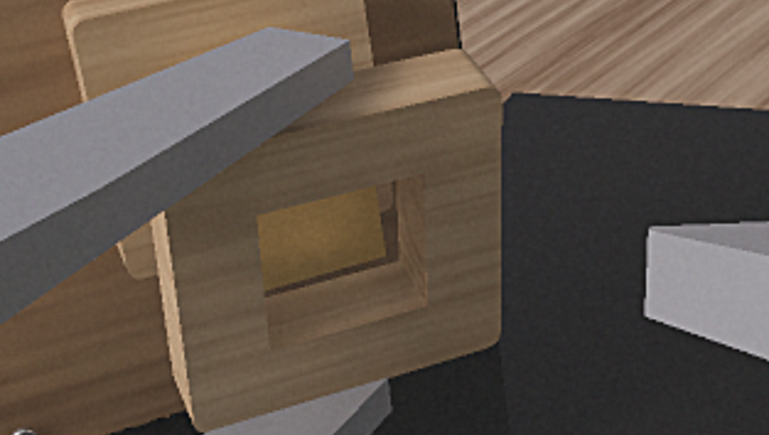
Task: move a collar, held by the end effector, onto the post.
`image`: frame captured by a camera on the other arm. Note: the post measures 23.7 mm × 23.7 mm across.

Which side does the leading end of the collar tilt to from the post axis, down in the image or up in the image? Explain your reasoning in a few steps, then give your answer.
Leading end at (319, 217)
10 mm back along its center line: (342, 255)
If it were straight, that would be at (338, 245)
The difference has a component of 11.1 px down in the image
At about 6.15 px/mm, that's 11.1 / 6.15 = 1.8 mm
Its rear end leans asin(1.8 / 10) = 10° that way, so its leading end points up in the image
Answer: Up
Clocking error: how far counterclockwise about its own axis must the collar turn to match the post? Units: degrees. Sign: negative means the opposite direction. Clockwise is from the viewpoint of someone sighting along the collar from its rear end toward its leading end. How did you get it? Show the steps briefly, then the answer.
Across its leading end, its midline runs from (156, 259) to (470, 179)
Matched to the post, that would run from (157, 264) to (469, 174)
So it's rolled about 2° clockwise
Answer: 2
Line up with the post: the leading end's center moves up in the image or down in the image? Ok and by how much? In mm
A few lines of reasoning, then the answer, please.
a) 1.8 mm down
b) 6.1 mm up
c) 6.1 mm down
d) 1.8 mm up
Leading end at (319, 217), post at (302, 210)
Gap along the axis ≈ 7.3 mm
Pushed straight on, it lands at (306, 198)
Its miss has a component of 10.8 px up in the image
Scale that way ≈ 5.88 px/mm
Offset = 10.8 / 5.88 = 1.8 mm
Answer: a
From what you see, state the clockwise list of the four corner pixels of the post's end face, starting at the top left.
(212, 160), (365, 121), (386, 255), (240, 298)
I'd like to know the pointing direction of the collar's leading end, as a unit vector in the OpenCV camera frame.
[-0.46, -0.50, 0.73]
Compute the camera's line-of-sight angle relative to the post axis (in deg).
29
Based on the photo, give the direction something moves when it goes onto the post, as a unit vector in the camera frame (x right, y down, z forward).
[-0.43, -0.34, 0.83]
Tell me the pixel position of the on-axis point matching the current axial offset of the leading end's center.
(315, 229)
